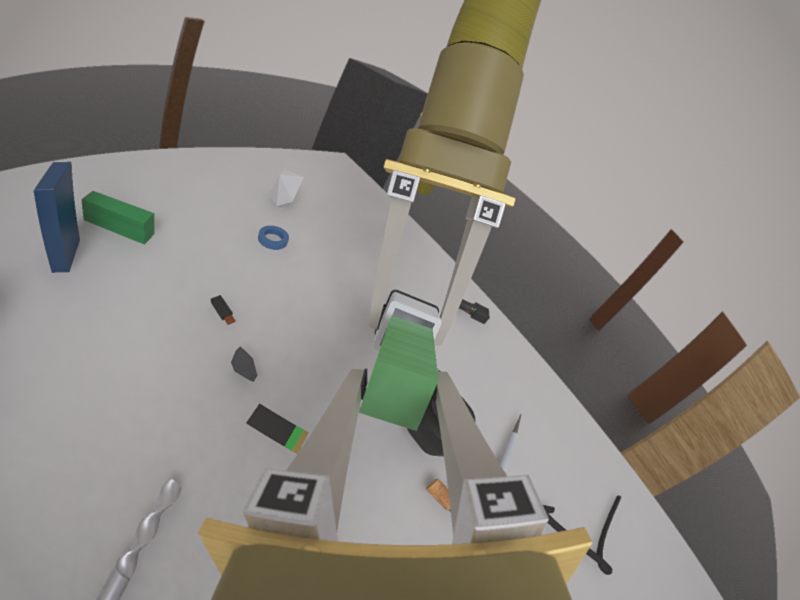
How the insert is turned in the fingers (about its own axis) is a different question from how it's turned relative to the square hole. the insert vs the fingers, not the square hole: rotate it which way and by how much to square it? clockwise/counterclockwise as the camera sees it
counterclockwise, 17°
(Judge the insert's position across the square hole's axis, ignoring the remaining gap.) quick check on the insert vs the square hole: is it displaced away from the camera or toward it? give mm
away from the camera, 1.6 mm
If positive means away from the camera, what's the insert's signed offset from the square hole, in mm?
+1.6 mm
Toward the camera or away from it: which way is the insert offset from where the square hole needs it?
Away
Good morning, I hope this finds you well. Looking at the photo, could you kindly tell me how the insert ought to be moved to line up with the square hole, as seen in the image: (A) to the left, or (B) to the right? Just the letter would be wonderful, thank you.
B
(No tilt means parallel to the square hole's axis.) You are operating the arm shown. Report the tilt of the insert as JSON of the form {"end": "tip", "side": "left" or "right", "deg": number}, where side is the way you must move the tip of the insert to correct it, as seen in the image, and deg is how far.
{"end": "tip", "side": "left", "deg": 3}
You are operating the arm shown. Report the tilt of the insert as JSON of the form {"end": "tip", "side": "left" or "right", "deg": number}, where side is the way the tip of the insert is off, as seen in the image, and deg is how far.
{"end": "tip", "side": "right", "deg": 3}
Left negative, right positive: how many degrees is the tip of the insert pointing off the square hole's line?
3°
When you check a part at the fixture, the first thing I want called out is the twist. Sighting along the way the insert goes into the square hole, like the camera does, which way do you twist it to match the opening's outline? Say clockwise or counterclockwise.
clockwise
